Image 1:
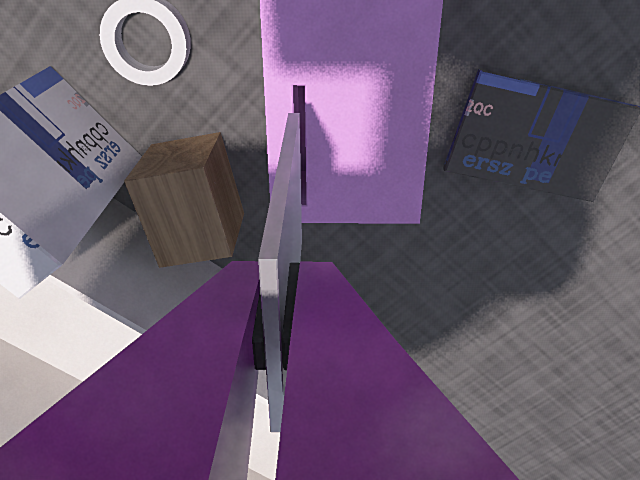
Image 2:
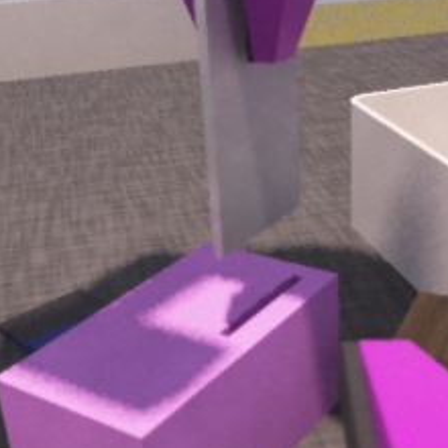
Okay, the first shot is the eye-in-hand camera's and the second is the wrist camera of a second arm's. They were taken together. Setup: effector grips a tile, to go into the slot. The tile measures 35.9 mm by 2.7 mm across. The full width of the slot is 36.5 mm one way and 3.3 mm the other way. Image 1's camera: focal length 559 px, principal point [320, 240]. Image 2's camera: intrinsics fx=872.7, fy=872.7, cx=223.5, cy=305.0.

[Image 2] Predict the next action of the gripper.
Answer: It's lined up and straight, so push it straight in.
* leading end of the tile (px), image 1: [295, 180]
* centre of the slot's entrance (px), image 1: [300, 148]
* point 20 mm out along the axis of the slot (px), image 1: [296, 178]
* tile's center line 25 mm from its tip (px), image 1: [289, 230]
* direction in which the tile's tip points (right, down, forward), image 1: [0.02, -0.52, 0.86]
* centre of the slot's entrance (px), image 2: [262, 303]
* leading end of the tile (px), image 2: [259, 230]
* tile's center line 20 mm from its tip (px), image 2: [256, 154]
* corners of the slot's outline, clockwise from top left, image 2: [217, 333], [293, 274], [303, 277], [228, 336]
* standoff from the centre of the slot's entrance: 21.3 mm
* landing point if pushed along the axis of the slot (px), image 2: [263, 303]
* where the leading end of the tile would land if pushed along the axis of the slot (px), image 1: [299, 149]
